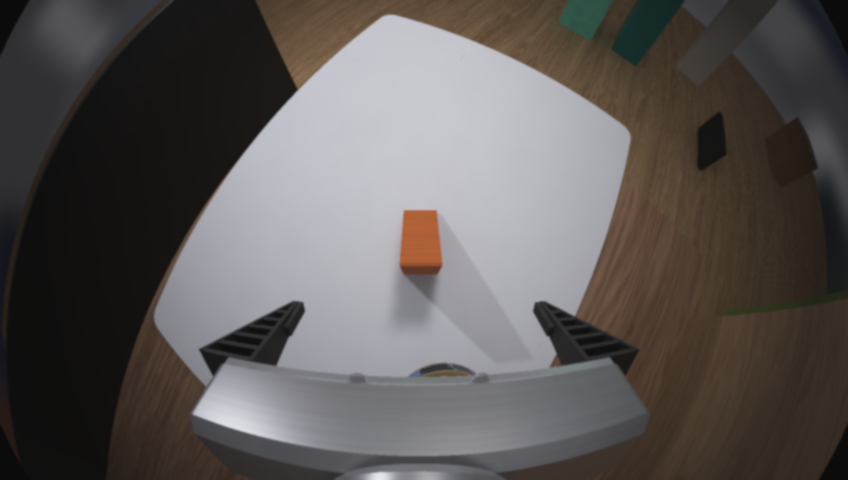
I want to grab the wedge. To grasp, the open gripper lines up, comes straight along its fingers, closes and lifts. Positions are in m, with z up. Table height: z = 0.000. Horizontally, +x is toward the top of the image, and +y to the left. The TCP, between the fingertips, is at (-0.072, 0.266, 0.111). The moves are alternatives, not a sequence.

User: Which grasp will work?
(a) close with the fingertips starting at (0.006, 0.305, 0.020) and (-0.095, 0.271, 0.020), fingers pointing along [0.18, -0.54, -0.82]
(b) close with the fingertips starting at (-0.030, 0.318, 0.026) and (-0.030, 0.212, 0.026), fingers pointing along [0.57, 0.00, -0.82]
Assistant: (b)
